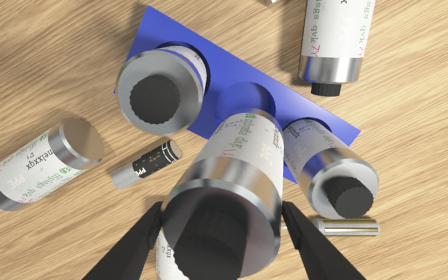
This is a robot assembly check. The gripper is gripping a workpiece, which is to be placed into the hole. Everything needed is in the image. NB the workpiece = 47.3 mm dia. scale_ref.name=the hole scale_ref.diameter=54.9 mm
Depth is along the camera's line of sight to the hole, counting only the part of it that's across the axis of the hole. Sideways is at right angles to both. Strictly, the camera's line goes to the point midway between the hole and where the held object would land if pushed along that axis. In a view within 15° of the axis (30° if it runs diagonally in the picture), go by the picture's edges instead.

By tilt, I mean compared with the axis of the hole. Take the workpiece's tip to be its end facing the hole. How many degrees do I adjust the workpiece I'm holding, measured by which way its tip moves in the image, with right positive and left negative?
-14°
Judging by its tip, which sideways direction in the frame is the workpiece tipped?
Right
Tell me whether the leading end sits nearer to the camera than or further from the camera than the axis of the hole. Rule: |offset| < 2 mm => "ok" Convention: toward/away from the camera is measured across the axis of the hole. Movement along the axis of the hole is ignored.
Further
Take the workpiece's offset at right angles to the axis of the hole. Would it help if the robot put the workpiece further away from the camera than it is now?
No
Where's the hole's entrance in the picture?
x=245, y=112
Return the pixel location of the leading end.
x=250, y=138
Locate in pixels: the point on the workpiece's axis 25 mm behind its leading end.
x=245, y=153
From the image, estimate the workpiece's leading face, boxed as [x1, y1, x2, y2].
[221, 109, 280, 165]
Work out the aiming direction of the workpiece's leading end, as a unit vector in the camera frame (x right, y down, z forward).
[0.23, -0.38, 0.90]
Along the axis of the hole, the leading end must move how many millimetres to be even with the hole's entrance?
Hard to tell from this far: about 40 to 64 mm. A closer look would settle it.
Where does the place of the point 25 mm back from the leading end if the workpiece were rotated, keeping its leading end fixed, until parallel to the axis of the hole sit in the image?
x=255, y=153
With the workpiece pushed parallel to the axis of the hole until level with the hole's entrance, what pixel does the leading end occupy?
x=243, y=119
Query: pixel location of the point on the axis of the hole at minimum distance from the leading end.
x=252, y=130
